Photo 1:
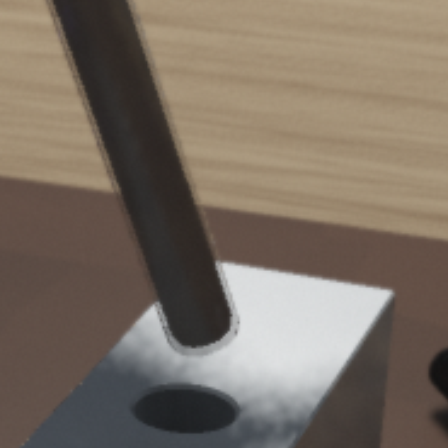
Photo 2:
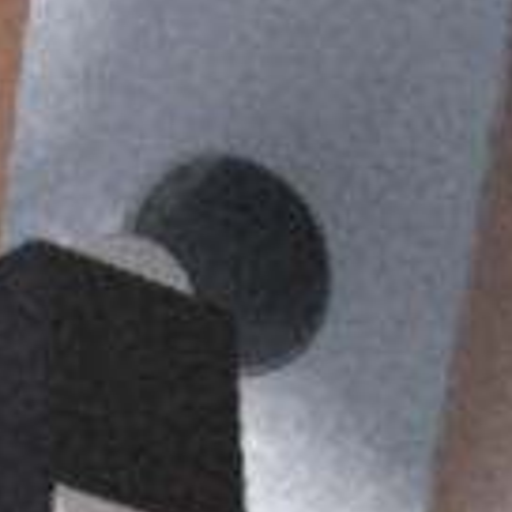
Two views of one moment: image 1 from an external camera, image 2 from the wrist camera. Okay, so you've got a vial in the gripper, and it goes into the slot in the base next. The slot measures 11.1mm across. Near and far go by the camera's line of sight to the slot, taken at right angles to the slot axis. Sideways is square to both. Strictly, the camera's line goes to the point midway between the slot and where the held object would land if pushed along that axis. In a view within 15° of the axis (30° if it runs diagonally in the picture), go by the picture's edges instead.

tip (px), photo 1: (205, 336)
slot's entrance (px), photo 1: (184, 407)
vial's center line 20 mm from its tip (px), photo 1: (151, 178)
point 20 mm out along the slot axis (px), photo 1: (193, 235)
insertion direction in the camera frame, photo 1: [-0.01, 0.91, 0.42]
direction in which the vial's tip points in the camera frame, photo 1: [0.33, 0.80, 0.50]
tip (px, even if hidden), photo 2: (118, 312)
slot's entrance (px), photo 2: (224, 264)
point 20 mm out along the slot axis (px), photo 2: (40, 373)
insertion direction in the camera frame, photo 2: [0.51, -0.16, 0.85]
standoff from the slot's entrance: 9 mm
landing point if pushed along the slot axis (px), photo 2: (192, 268)
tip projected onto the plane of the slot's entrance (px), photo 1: (201, 407)

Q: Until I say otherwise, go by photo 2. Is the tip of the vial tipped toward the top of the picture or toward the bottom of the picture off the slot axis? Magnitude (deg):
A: 0 degrees

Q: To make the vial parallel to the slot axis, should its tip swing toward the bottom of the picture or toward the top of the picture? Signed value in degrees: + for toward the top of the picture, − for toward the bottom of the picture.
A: 0

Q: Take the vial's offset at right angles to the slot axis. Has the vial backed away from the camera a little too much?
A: Yes

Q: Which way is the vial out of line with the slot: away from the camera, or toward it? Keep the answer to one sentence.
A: It is out of line away from the camera.

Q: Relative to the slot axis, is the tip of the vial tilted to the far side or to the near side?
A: far side
